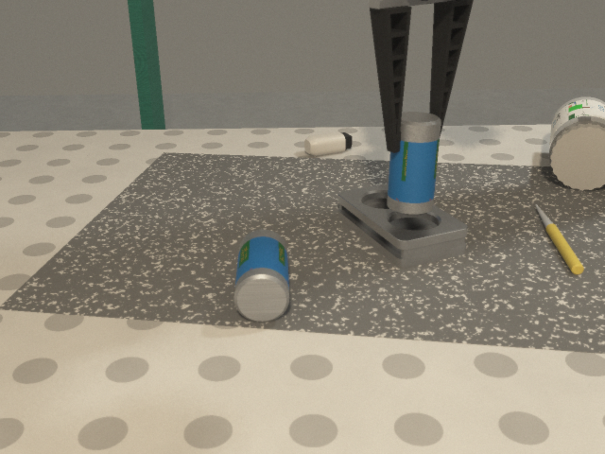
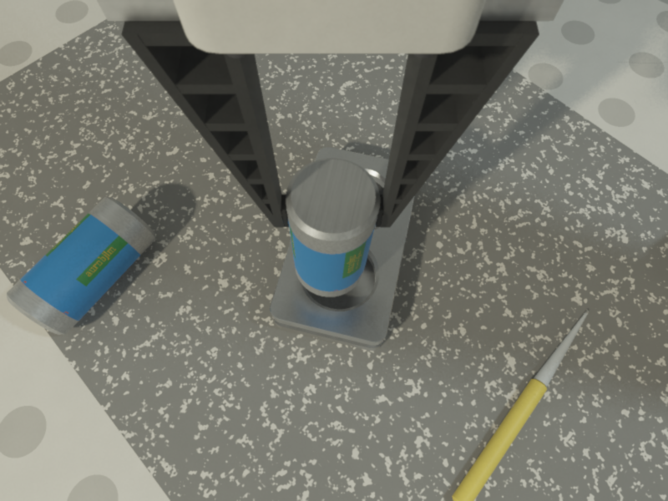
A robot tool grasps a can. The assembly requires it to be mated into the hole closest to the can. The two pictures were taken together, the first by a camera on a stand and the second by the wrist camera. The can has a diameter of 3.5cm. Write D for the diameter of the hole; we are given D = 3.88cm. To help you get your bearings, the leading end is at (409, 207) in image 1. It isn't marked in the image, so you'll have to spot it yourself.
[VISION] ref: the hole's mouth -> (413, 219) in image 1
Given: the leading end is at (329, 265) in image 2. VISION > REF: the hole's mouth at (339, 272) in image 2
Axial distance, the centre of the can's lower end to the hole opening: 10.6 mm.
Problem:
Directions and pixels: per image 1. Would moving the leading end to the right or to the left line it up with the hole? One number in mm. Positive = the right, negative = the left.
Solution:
4
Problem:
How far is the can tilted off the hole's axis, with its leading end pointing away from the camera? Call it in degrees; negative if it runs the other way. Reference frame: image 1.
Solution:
-1
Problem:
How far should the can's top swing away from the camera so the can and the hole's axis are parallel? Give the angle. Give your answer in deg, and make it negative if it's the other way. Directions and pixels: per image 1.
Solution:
-1
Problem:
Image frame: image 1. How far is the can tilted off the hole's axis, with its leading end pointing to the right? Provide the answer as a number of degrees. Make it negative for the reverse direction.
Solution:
-1
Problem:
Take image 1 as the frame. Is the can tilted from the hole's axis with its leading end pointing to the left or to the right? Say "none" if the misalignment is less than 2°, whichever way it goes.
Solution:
none
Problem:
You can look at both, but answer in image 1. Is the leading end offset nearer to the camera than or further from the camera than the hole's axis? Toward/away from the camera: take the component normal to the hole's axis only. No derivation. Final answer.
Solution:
Nearer
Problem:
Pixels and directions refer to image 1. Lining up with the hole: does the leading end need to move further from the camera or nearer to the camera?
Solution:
Further
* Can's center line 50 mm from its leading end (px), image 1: (414, 145)
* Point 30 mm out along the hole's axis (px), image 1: (416, 182)
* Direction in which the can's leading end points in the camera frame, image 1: [-0.01, 0.92, 0.39]
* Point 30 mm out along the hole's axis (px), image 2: (340, 250)
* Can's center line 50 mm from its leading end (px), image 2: (331, 221)
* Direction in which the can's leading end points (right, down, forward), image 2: [-0.03, 0.40, 0.92]
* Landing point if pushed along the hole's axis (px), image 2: (329, 272)
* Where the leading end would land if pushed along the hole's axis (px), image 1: (408, 220)
